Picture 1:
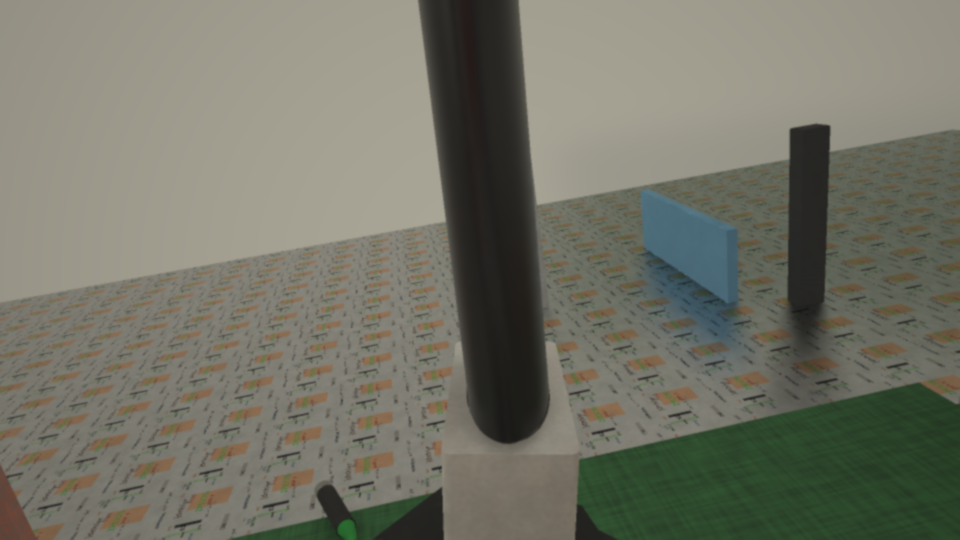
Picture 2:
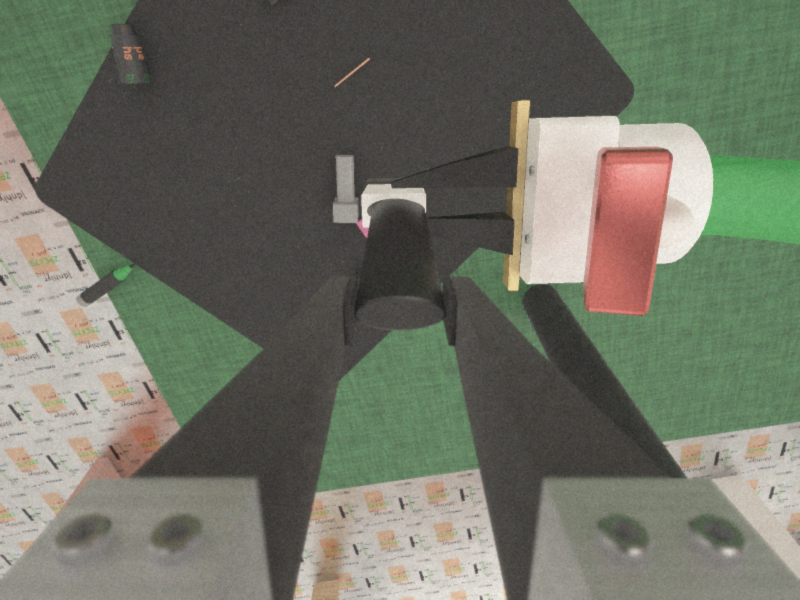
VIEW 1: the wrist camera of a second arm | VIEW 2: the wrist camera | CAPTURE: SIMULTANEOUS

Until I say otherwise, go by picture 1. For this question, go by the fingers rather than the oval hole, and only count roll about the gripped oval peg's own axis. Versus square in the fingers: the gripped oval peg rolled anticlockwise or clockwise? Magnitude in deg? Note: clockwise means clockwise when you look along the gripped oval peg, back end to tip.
0 degrees
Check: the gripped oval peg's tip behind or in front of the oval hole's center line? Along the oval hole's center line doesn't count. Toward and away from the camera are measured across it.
in front
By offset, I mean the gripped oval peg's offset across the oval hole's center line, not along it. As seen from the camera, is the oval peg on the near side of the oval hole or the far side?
near
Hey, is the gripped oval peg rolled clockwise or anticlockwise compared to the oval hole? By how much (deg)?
clockwise, 1 degree
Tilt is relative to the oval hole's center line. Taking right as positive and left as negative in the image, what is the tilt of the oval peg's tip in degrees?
6°
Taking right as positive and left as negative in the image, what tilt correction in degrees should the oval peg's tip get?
-6°
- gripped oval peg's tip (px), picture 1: (509, 391)
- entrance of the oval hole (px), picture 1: (507, 388)
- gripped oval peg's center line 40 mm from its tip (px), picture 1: (478, 93)
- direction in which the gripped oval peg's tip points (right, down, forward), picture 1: [0.10, 0.94, 0.32]
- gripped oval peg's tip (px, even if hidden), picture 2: (398, 210)
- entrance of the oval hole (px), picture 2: (394, 210)
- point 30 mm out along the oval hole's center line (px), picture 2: (393, 221)
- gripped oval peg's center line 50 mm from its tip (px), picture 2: (399, 243)
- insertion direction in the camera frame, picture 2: [0.00, -0.34, 0.94]
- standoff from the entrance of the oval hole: 0.6 mm
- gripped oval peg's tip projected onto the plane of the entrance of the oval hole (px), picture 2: (398, 210)
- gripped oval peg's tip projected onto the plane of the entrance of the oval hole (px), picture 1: (509, 395)
